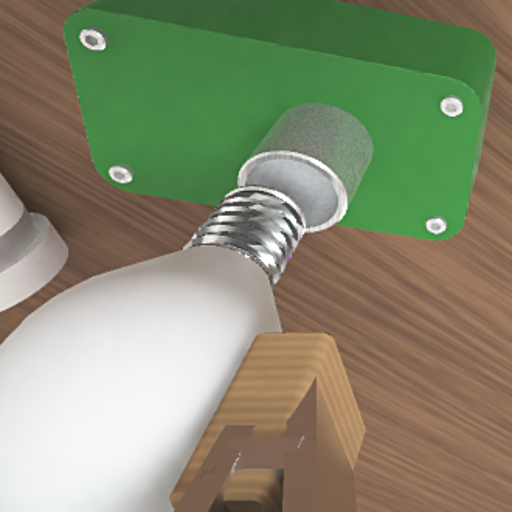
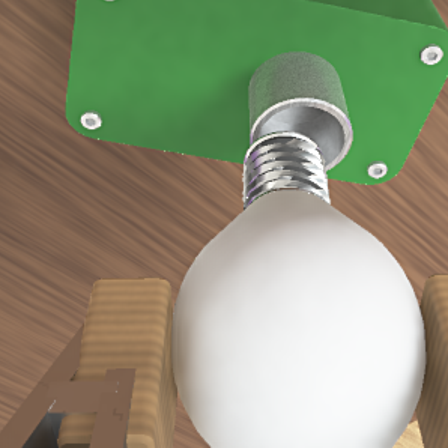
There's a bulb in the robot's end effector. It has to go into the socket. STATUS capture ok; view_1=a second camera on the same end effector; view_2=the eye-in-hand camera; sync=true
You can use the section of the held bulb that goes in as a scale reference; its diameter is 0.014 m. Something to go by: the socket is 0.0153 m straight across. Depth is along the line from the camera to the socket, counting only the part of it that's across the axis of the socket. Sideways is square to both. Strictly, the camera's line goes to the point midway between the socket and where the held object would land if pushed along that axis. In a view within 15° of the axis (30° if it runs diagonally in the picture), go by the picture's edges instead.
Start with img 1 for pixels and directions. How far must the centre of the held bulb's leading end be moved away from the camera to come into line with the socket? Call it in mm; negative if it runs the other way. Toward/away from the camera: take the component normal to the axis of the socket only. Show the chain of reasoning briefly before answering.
Img 1: leading end at (265, 214), socket at (292, 194)
Img 2: leading end at (283, 160), socket at (301, 140)
Let g be the gap along the axis, d the offset away from img 1's camera, and s the offset to the right in img 1
s ≈ -1.9 mm
In img 1 it looks 4.6 mm out along the axis: 0.73 g + 0.69 d + 0.01 s = 4.6
In img 2 it looks -3.5 mm across the axis (right is positive): -0.71 d + 0.7 s = -3.5
Solving: g = 3.4 mm, d = 3.1 mm
So: -3.1

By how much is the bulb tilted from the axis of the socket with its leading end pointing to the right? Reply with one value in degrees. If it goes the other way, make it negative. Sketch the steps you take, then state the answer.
Leading end at (265, 214)
30 mm back along its center line: (155, 378)
If it were straight, that would be at (159, 378)
The difference has a component of 3.5 px to the left
At about 8.63 px/mm, that's 3.5 / 8.63 = 0.4 mm
Its back end leans asin(0.4 / 30) = 1° that way, so its leading end points to the right
So: +1

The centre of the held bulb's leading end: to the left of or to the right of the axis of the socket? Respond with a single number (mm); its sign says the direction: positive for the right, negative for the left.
-1.9
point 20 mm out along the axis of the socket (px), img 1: (235, 287)
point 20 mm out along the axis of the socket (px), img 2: (313, 230)
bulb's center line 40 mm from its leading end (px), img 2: (300, 396)
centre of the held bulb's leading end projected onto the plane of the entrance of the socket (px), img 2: (282, 146)
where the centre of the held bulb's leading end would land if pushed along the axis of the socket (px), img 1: (274, 200)
